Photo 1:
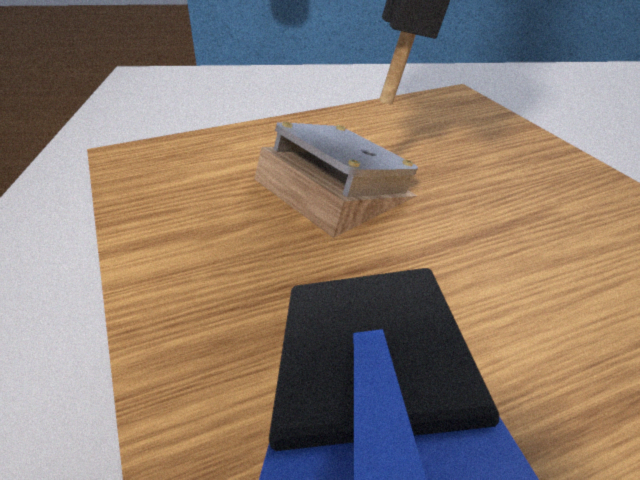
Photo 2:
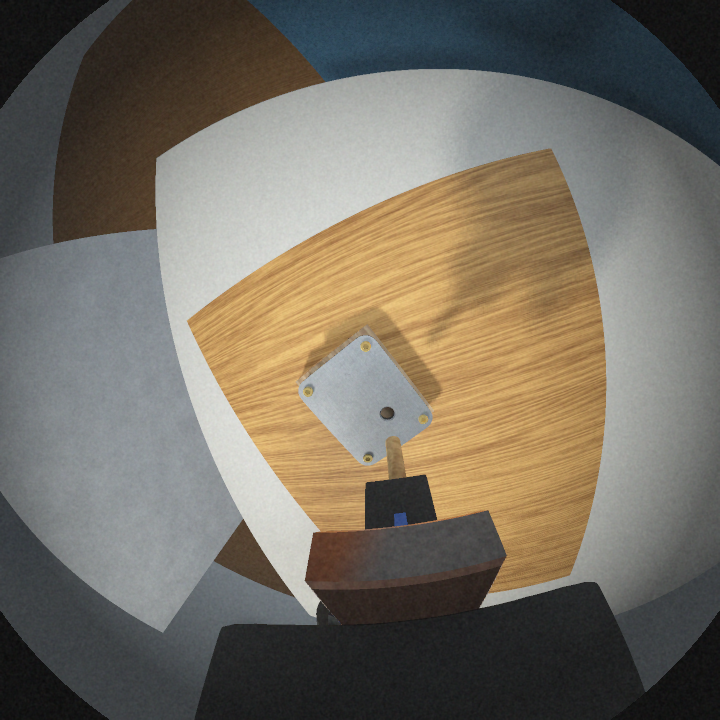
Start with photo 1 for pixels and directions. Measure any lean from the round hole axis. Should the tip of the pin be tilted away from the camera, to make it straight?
No
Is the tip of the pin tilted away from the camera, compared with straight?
Yes
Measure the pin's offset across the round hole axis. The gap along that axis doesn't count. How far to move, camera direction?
2.8 mm away from the camera.
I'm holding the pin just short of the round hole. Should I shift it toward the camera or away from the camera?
I should shift it away from the camera.
